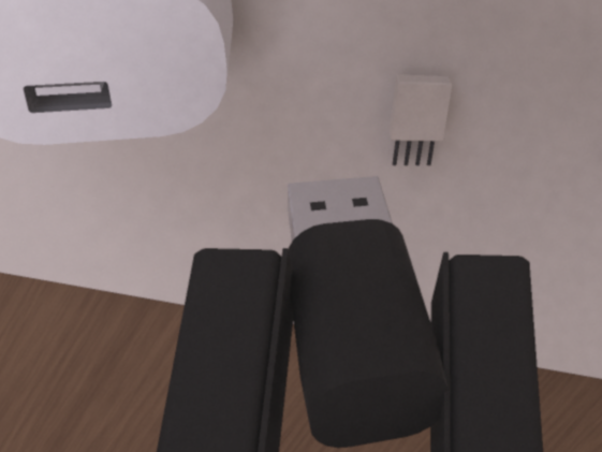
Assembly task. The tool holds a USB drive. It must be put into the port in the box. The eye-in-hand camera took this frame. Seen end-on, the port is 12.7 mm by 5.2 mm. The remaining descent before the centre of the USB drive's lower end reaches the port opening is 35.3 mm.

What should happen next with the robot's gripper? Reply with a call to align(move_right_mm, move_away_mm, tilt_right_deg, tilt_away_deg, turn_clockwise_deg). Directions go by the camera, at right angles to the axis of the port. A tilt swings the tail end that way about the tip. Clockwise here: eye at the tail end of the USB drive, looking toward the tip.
align(-38.5, 12.8, -3, 2, -3)
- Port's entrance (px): [68, 97]
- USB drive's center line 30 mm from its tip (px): [370, 364]
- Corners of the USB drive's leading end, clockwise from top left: [287, 182], [378, 174], [377, 202], [287, 210]
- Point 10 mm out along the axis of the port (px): [53, 130]
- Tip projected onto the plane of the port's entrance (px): [321, 67]
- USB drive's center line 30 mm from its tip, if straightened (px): [350, 371]
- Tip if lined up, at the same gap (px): [4, 240]
